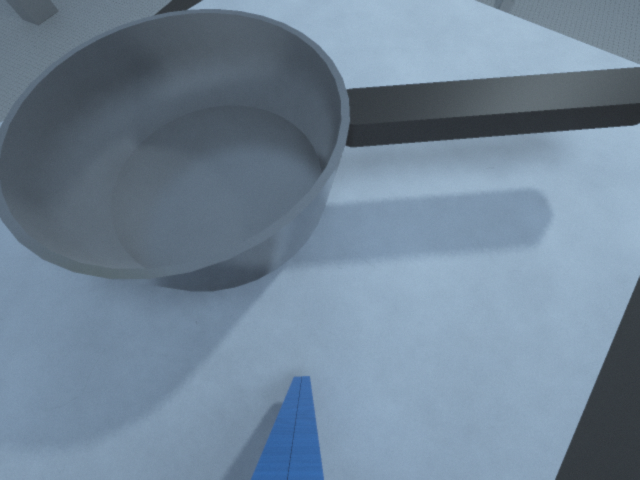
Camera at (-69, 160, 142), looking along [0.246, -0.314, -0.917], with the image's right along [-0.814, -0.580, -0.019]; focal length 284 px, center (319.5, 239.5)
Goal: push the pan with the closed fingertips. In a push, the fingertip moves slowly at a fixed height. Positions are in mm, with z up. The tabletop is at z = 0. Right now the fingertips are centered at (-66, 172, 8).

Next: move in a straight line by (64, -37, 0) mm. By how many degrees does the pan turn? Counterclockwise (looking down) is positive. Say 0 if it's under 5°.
0

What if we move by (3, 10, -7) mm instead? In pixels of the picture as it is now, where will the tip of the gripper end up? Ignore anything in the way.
(284, 399)
